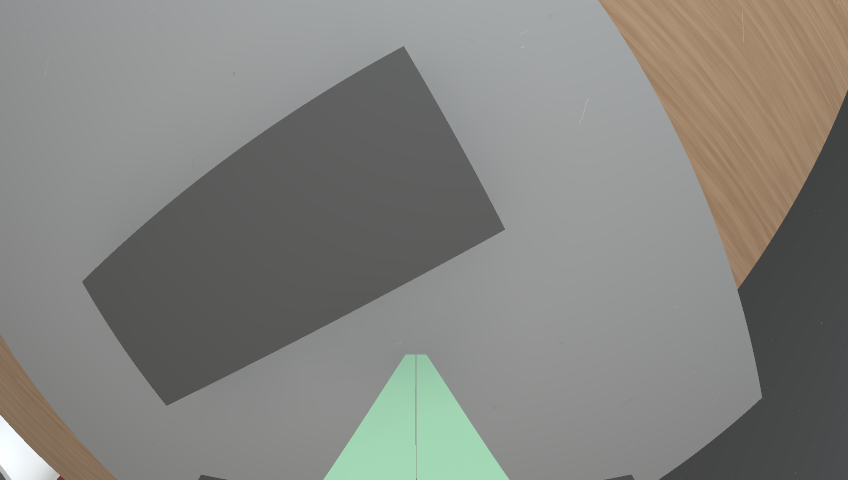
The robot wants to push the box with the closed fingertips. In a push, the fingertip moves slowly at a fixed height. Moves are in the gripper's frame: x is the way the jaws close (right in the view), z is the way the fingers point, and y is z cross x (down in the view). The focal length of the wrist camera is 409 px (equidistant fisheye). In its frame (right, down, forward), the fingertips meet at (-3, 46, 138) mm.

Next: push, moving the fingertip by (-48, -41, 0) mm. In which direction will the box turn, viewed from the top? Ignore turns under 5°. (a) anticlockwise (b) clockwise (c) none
c
